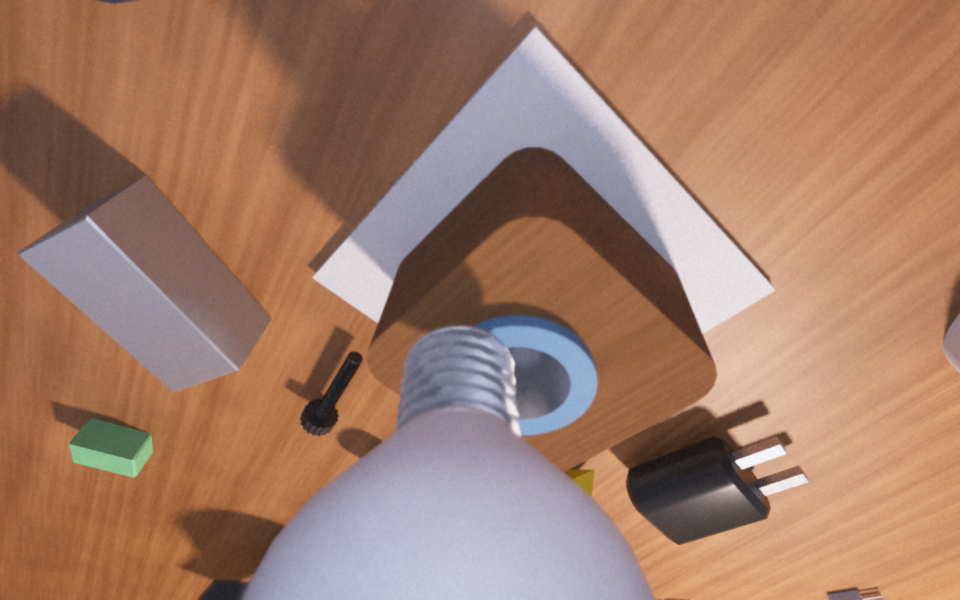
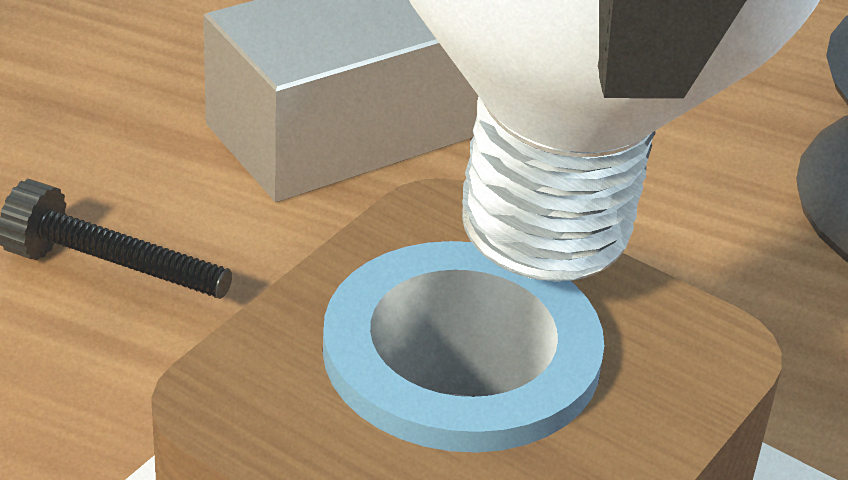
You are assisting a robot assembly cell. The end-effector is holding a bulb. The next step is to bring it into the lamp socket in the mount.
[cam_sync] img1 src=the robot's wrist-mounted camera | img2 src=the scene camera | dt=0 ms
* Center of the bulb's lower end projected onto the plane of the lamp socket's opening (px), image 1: (462, 343)
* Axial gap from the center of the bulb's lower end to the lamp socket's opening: 7.5 mm
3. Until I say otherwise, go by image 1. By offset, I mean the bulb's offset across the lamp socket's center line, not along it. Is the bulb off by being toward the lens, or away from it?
Toward the lens, 12.9 mm.
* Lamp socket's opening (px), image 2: (464, 330)
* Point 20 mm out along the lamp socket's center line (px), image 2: (474, 222)
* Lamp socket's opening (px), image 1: (518, 385)
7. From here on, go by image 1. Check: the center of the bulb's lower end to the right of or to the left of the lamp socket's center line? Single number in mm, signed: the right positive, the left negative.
-15.1
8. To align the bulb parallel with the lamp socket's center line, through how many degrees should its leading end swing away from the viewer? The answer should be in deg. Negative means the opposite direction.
-2
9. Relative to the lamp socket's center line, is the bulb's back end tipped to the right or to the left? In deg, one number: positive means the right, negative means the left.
5
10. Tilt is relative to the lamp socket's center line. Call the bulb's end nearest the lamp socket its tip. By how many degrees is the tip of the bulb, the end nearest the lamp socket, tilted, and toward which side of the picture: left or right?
5° to the left
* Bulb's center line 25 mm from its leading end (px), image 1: (456, 451)
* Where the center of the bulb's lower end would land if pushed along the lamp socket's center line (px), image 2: (539, 262)
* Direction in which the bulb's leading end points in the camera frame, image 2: [-0.10, 0.71, 0.69]
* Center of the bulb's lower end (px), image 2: (544, 224)
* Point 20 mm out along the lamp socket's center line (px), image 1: (517, 448)
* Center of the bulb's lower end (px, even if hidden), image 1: (459, 364)
